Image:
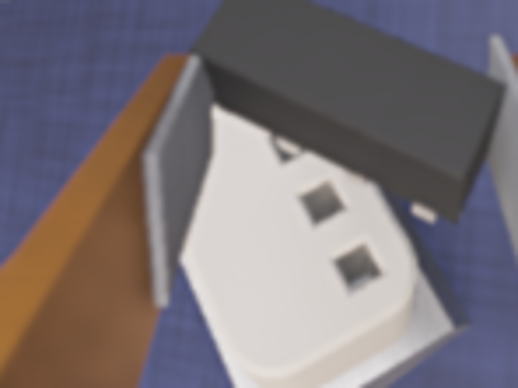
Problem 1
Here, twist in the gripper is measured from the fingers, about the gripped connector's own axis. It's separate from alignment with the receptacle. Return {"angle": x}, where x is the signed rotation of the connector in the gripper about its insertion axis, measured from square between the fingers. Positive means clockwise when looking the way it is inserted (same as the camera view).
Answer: {"angle": 27}
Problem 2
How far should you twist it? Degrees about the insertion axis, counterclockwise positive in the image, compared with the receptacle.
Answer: -34
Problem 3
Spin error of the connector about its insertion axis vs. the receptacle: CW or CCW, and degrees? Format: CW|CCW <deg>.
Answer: CCW 34
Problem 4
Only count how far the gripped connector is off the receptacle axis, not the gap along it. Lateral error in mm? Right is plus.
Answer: 6.6 mm
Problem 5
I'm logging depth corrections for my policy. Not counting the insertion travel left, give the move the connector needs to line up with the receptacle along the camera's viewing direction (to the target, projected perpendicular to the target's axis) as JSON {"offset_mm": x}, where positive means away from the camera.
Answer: {"offset_mm": -1.4}
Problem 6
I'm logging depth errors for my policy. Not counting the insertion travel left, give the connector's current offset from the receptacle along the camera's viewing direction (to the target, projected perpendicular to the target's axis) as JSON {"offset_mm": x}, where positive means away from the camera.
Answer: {"offset_mm": 1.4}
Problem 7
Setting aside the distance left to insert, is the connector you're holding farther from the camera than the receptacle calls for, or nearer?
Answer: Farther
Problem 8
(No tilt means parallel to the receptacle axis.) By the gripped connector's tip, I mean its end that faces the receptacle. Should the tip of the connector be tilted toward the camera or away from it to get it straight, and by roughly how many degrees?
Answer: Toward the camera, 2°
